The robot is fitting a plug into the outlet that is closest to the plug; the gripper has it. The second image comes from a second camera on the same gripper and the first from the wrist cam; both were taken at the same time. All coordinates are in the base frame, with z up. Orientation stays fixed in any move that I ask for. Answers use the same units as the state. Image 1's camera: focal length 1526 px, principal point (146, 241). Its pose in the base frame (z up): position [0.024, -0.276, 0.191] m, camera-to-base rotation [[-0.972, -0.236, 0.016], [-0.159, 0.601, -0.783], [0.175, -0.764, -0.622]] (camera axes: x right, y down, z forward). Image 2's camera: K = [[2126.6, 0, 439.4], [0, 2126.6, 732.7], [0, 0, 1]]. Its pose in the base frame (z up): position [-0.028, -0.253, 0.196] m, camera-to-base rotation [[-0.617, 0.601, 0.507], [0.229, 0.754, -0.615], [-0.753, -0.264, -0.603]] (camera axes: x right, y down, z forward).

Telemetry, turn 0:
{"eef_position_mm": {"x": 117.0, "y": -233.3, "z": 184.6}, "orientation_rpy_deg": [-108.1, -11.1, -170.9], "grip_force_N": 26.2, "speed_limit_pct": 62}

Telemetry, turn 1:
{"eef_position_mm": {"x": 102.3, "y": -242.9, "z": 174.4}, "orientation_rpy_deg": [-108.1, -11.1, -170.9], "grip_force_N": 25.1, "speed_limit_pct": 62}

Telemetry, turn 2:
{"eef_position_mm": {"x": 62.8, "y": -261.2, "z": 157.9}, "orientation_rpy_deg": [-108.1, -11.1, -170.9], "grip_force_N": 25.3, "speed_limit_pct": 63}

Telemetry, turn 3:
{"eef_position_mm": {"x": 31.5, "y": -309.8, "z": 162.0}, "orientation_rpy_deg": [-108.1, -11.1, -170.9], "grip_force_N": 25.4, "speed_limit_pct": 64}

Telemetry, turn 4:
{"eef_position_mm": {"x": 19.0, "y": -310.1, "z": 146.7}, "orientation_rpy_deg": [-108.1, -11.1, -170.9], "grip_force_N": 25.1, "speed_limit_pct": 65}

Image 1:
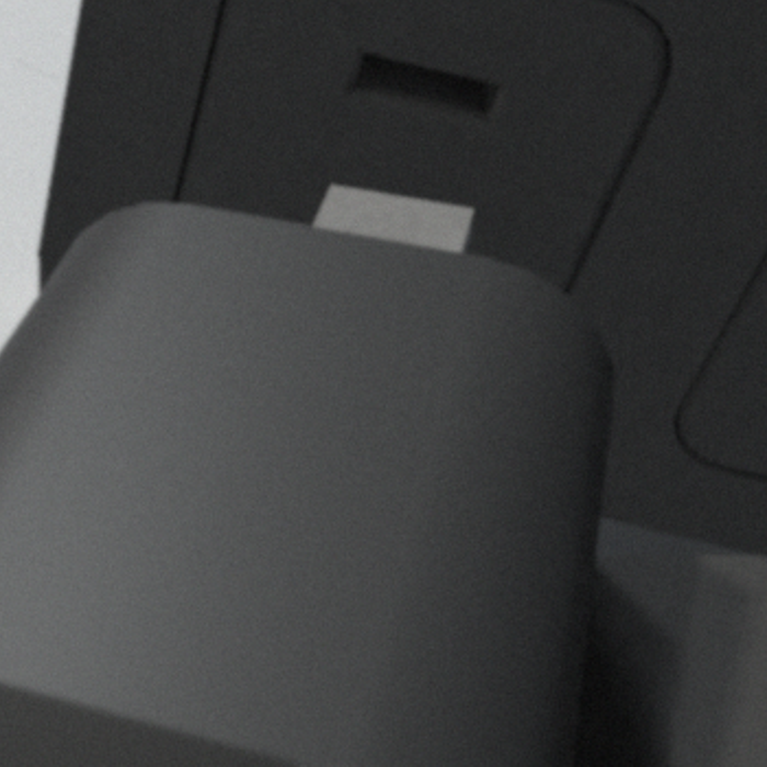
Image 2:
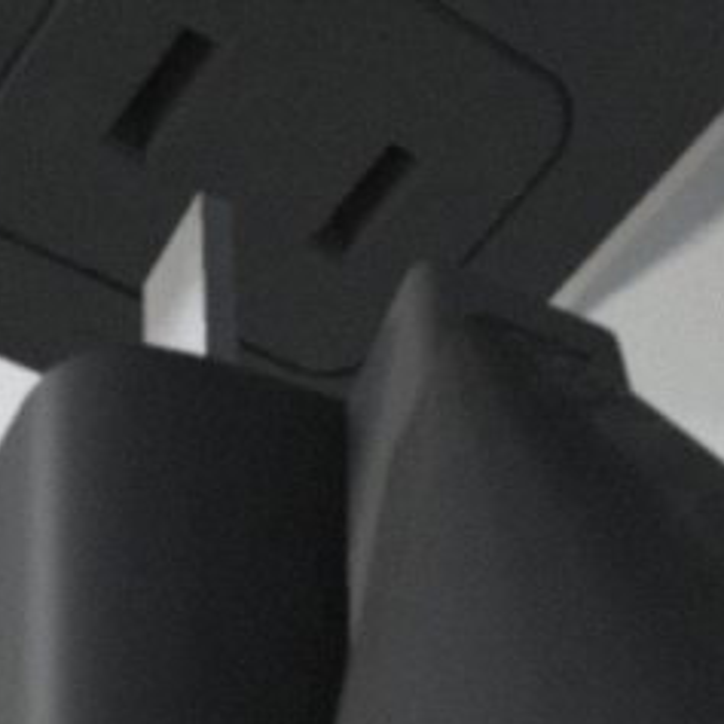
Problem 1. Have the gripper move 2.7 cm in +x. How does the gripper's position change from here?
{"x": 27.0, "y": 0.0, "z": 0.0}
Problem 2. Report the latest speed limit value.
65%
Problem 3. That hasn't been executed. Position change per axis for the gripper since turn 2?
{"x": -43.8, "y": -48.9, "z": -11.2}
